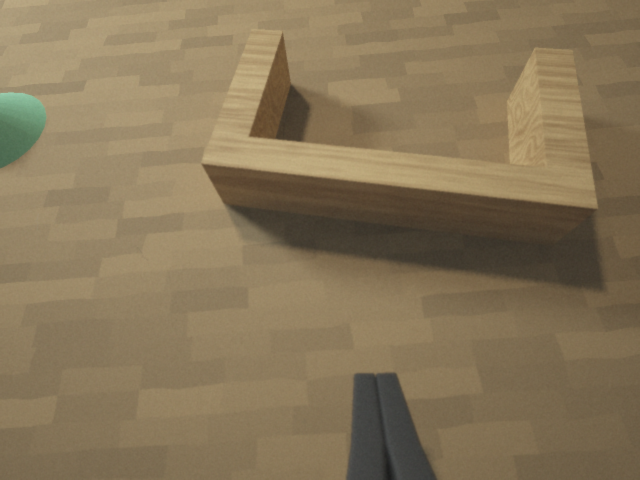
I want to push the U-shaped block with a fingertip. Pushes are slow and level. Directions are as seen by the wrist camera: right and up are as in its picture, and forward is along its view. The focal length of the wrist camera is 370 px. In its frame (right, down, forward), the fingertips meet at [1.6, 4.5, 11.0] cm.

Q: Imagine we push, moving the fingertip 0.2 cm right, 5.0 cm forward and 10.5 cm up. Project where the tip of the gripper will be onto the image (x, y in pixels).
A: [362, 100]

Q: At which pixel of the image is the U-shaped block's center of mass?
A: [388, 153]

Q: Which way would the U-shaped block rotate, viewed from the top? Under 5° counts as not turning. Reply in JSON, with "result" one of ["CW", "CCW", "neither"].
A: {"result": "CW"}

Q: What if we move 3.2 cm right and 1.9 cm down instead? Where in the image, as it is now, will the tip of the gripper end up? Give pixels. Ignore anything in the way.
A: [482, 452]

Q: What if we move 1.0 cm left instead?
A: [341, 389]

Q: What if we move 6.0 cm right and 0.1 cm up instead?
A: [574, 385]

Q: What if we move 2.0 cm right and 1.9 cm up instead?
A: [442, 325]

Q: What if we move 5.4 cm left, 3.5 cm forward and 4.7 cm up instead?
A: [224, 233]
